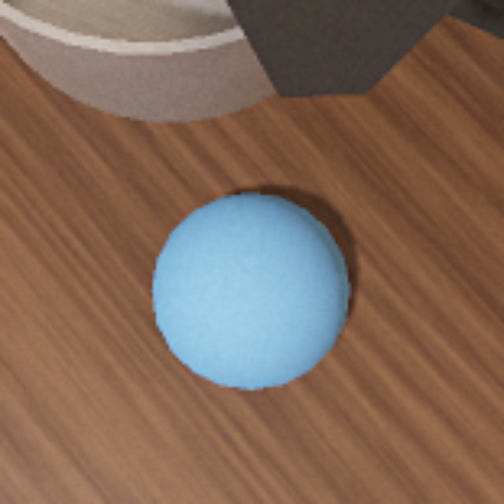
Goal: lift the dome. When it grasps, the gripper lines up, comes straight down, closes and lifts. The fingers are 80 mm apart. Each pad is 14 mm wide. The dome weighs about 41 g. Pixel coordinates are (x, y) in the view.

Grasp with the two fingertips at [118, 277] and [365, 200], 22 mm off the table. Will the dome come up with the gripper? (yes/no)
no
